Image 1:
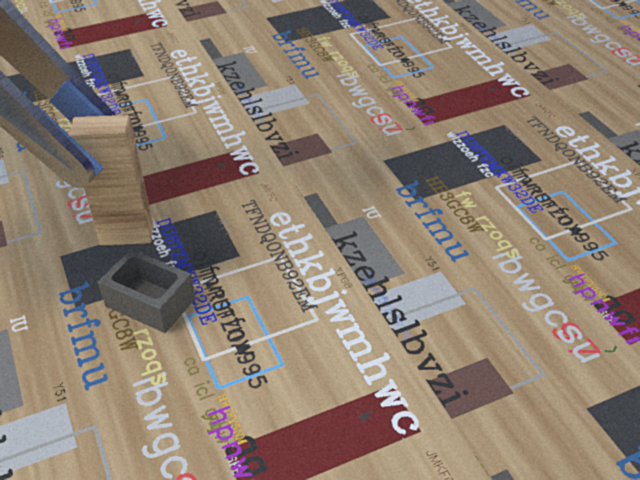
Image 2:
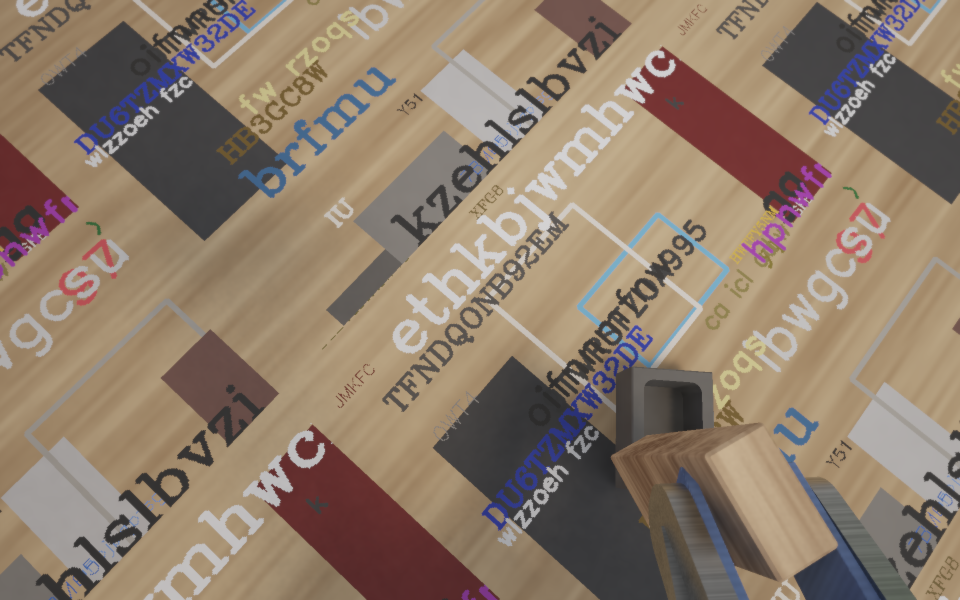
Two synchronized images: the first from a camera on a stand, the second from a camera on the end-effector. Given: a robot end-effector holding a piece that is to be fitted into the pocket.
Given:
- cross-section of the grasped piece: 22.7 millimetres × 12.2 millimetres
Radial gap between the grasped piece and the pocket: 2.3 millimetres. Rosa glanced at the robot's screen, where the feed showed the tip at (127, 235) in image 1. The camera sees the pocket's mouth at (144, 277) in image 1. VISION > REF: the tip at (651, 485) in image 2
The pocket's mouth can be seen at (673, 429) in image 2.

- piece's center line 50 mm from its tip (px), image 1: (105, 147)
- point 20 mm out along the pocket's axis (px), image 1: (137, 245)
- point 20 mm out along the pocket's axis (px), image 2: (702, 426)
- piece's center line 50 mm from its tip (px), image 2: (740, 496)
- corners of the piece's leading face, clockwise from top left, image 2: (612, 457), (647, 437), (691, 513), (655, 534)
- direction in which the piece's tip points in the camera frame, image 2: [-0.05, 0.25, 0.97]
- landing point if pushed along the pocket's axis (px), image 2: (638, 483)
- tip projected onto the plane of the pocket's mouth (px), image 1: (131, 252)
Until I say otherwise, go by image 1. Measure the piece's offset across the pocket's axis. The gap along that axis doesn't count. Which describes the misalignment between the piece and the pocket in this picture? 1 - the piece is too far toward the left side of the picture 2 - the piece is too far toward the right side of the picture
1
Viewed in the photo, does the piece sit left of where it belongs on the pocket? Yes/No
Yes
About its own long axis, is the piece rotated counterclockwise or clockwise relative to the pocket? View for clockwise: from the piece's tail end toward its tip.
counterclockwise
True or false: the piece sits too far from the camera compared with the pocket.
True
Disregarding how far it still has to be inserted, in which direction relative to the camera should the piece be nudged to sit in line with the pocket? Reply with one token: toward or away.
toward
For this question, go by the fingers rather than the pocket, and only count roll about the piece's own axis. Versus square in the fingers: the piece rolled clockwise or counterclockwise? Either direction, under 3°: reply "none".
counterclockwise
